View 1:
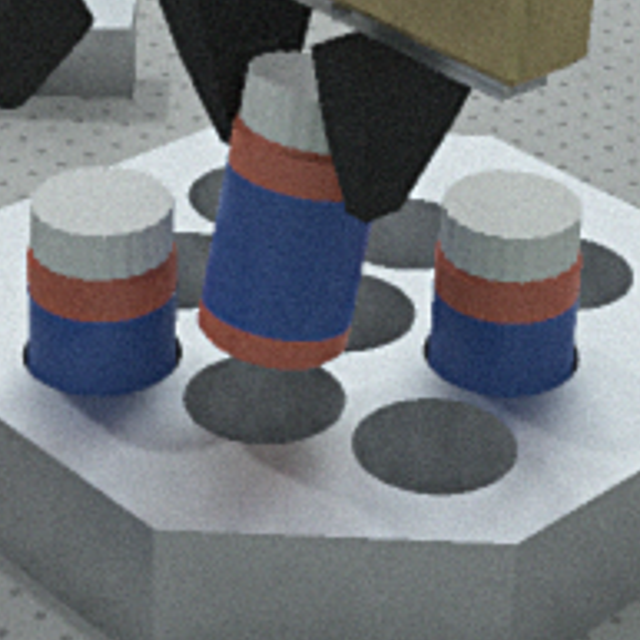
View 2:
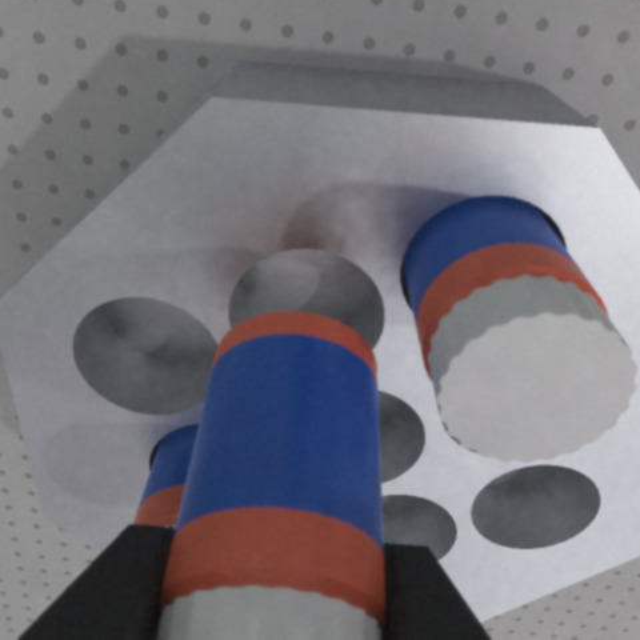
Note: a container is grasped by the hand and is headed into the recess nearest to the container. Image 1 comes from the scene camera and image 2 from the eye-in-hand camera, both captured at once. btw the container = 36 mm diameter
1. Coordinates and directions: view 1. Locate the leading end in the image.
(270, 338)
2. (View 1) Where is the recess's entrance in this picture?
(264, 397)
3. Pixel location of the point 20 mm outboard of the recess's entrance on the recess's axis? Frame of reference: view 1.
(266, 326)
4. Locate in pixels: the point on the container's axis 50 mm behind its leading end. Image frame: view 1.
(309, 143)
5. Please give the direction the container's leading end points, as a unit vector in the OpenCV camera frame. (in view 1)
[-0.20, 0.94, 0.28]
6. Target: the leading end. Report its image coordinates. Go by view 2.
(296, 361)
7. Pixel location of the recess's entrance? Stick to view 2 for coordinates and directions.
(306, 318)
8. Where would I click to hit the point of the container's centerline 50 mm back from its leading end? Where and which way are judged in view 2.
(274, 599)
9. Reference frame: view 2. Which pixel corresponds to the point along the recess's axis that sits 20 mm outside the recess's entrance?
(302, 369)
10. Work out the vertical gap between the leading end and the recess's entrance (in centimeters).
1.8 cm
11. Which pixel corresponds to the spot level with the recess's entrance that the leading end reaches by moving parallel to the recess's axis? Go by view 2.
(300, 317)
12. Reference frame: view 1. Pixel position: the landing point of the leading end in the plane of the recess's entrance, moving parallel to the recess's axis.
(268, 400)
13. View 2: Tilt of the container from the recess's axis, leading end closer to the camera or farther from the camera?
Closer
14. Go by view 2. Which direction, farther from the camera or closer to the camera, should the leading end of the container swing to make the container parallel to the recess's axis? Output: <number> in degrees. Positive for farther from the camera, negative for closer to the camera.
11.6
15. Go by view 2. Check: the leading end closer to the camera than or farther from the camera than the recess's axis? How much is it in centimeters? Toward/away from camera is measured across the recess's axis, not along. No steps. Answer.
0.0 cm
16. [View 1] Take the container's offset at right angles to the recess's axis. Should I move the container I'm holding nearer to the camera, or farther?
I should move it farther.
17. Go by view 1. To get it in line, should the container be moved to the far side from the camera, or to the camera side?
To the far side from the camera, 1 mm.
